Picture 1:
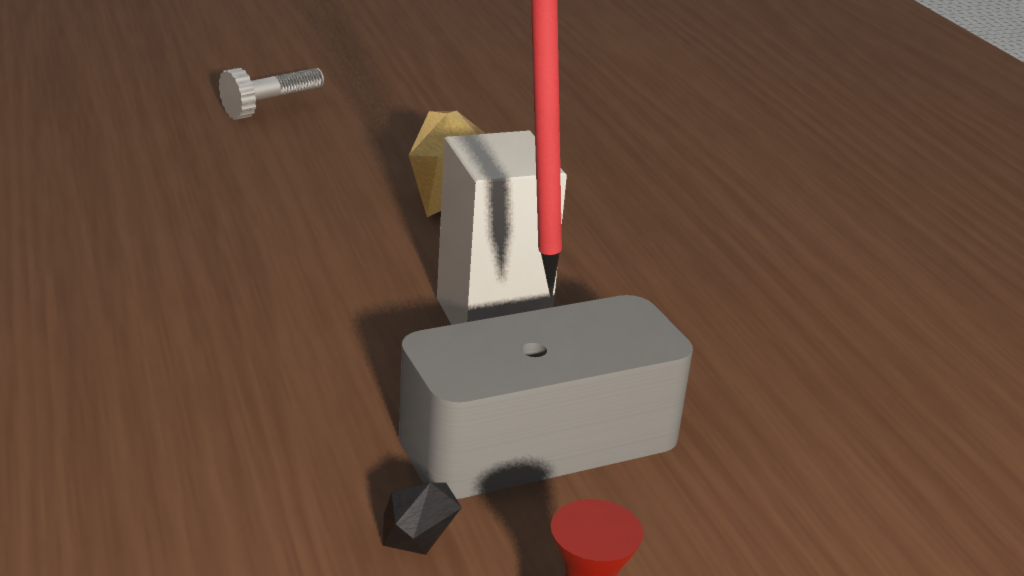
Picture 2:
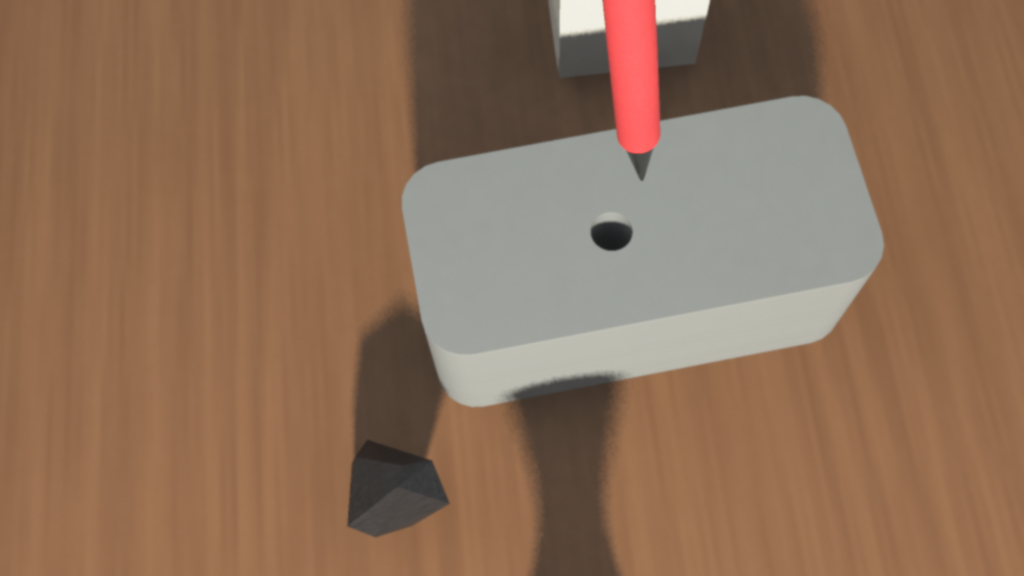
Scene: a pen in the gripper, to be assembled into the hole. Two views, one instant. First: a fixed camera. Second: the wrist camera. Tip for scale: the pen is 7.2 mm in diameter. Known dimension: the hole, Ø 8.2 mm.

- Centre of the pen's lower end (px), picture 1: [551, 296]
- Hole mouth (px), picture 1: [534, 350]
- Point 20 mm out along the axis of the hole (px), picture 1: [539, 295]
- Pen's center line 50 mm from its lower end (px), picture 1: [547, 150]
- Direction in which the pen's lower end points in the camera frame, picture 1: [0.04, 0.85, 0.53]
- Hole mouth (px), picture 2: [611, 231]
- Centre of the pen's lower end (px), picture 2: [641, 179]
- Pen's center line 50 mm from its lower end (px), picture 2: [630, 20]
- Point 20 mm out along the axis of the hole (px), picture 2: [617, 185]
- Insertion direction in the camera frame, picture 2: [0.03, 0.36, 0.93]
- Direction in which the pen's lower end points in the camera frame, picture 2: [0.13, 0.36, 0.92]
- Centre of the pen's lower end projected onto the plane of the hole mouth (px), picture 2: [634, 221]
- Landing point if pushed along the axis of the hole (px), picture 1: [546, 345]

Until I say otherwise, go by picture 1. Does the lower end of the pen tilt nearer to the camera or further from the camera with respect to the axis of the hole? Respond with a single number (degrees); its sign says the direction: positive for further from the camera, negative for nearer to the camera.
+2

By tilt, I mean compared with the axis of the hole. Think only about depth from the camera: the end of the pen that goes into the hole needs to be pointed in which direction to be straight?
Toward the camera

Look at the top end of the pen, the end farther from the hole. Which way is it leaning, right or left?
Left

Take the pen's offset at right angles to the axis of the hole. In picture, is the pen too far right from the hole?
Yes

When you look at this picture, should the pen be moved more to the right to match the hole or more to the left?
left

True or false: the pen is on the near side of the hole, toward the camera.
False

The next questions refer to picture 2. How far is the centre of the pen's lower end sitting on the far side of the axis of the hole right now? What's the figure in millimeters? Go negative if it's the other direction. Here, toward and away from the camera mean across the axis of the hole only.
+2.8

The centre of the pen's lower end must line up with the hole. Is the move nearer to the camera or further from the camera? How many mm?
Nearer, 2.8 mm
